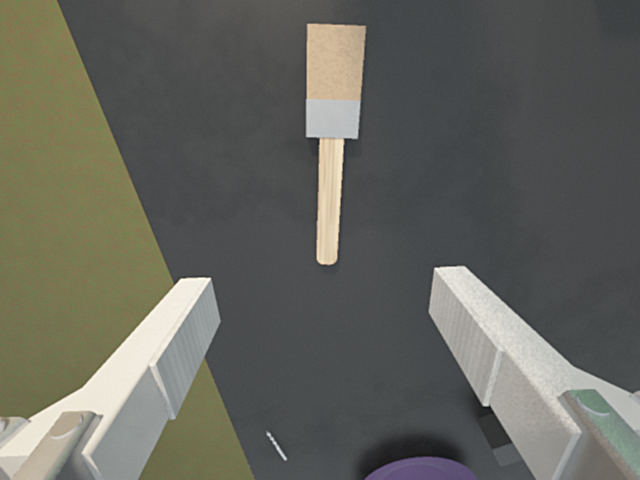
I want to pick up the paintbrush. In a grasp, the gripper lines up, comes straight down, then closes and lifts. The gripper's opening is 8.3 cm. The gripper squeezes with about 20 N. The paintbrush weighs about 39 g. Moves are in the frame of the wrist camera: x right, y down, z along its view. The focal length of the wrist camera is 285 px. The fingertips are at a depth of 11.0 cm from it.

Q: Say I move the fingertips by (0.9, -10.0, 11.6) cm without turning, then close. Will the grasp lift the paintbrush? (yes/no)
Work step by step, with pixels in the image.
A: Open fingertips: (280, 143) and (385, 138)
Their height above the table: 0.5 cm
Way in: clear.
The fingers overlap it by 0.8 cm from their tips.
Width at the pads: 3.9 cm
Once gripped, the pads press on it head-on.
Weight: about 39 g
Center of mass: (331, 142), 0.3 cm horizontally from the middle of where it's gripped
The pads can hold that.
Answer: yes

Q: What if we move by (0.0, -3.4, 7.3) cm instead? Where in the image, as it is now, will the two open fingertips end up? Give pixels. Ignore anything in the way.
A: (257, 223) and (386, 217)

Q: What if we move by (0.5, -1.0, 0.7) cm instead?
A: (235, 272) and (436, 263)

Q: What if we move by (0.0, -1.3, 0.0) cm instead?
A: (216, 266) and (431, 256)

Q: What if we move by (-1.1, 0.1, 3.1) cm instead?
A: (216, 289) and (384, 281)
